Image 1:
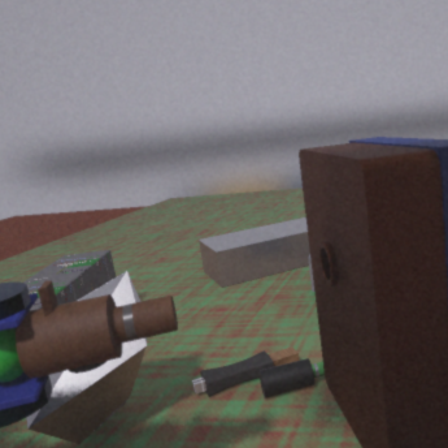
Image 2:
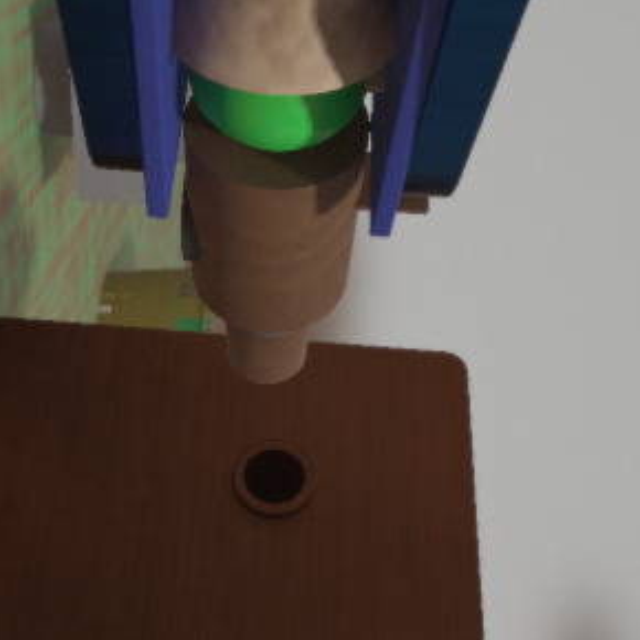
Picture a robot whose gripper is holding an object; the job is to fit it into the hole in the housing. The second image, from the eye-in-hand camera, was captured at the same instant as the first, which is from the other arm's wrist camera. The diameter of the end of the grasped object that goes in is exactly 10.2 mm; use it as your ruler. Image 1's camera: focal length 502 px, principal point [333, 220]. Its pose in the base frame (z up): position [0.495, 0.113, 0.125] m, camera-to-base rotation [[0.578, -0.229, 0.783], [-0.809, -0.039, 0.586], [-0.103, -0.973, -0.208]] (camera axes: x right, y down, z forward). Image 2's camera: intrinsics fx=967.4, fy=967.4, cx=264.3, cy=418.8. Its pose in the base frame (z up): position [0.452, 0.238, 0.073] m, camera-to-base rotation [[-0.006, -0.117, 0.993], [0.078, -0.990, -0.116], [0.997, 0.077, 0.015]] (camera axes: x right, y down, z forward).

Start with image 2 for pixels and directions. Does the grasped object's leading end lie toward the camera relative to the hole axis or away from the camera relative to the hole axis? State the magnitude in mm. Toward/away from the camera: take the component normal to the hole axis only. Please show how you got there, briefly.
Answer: Image 2: tip at [266, 352], hole at [274, 475]
Image 1: tip at [174, 312], hole at [325, 264]
Let g be the gap along the axis, d the offset away from image 2's camera, and s the offset to the right in image 2
s ≈ -3.2 mm
In image 2 it looks 15.3 mm out along the axis: 0.47 g + 0.88 d + 0.02 s = 15.3
In image 1 it looks 44.6 mm out along the axis: 0.97 g + 0.21 d - 0.08 s = 44.6
Solving: g = 47.4 mm, d = -7.9 mm
Answer: Toward, 7.9 mm
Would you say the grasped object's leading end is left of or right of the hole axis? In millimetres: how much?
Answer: Left, 3.2 mm
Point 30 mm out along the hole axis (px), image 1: [231, 281]
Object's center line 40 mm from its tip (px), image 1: [19, 347]
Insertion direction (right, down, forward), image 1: [0.95, -0.16, 0.26]
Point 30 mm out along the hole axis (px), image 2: [286, 379]
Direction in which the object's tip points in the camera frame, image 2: [-0.03, 0.52, 0.85]
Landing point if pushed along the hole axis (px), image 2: [251, 513]
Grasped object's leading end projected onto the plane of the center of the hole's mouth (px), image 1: [333, 281]
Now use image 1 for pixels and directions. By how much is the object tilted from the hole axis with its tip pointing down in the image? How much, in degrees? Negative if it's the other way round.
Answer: -1
